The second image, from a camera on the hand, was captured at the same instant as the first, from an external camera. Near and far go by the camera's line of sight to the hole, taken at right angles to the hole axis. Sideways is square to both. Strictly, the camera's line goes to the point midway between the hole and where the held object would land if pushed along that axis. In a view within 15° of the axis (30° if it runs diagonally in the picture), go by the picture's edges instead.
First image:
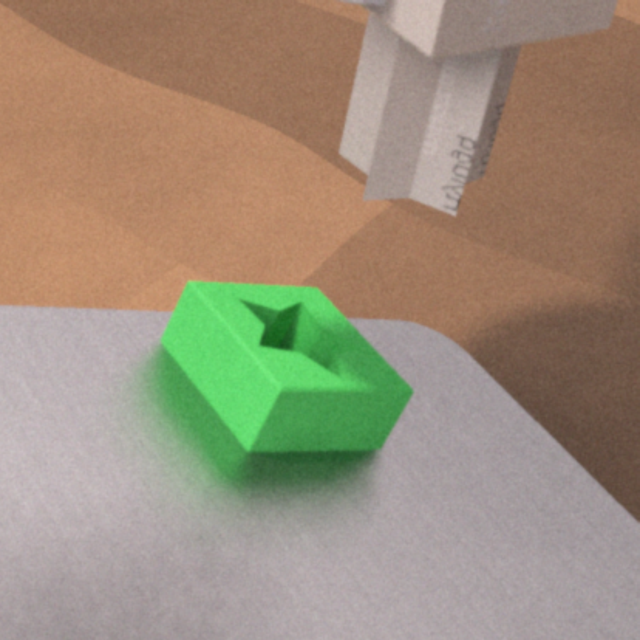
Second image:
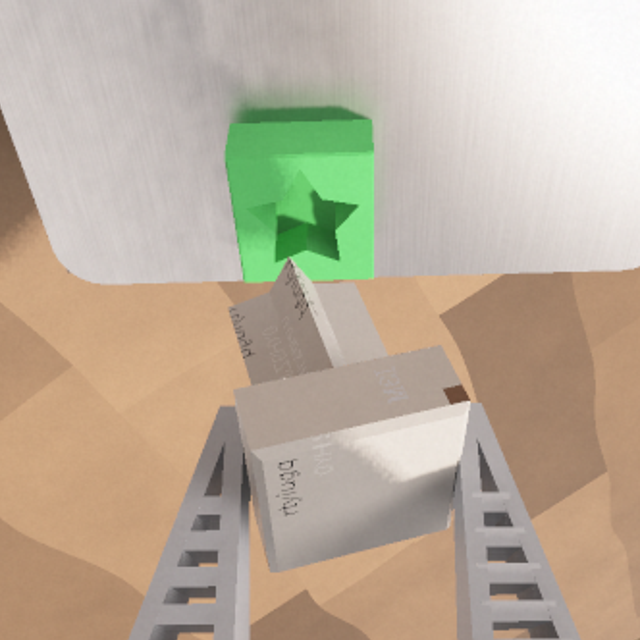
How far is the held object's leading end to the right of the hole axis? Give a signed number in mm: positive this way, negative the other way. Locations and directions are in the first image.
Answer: 3.2

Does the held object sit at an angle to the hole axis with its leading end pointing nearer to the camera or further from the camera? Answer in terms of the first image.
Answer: further

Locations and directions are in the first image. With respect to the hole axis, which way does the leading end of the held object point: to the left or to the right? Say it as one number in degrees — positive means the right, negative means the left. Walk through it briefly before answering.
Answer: Leading end at (410, 176)
20 mm back along its center line: (446, 35)
If it were straight, that would be at (483, 37)
The difference has a component of 34.2 px to the left
At about 8.27 px/mm, that's 34.2 / 8.27 = 4.1 mm
Its back end leans asin(4.1 / 20) = 12° that way, so its leading end points to the right
Answer: 12

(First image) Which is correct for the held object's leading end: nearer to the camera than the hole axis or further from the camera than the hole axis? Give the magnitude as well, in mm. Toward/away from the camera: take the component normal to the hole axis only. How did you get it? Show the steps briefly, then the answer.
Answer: The first image: leading end at (410, 176), hole at (300, 333)
The second image: leading end at (293, 311), hole at (304, 223)
Let g be the gap along the axis, d the offset away from the first image's camera, and s the offset to the right in the first image
s ≈ 3.2 mm
In the first image it looks 24.5 mm out along the axis: 0.9 g + 0.43 d = 24.5
In the second image it looks -1.0 mm across the axis (right is positive): -0.66 d - 0.75 s = -1.0
Solving: g = 28.2 mm, d = -2.1 mm
Answer: nearer, 2.1 mm
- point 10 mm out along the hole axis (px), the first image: (330, 275)
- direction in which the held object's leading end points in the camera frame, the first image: [-0.05, 0.78, 0.62]
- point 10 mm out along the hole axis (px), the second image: (302, 258)
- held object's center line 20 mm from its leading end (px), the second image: (329, 407)
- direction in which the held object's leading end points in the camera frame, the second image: [-0.28, -0.75, 0.60]
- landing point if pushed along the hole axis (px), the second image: (299, 203)
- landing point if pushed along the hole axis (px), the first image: (318, 350)
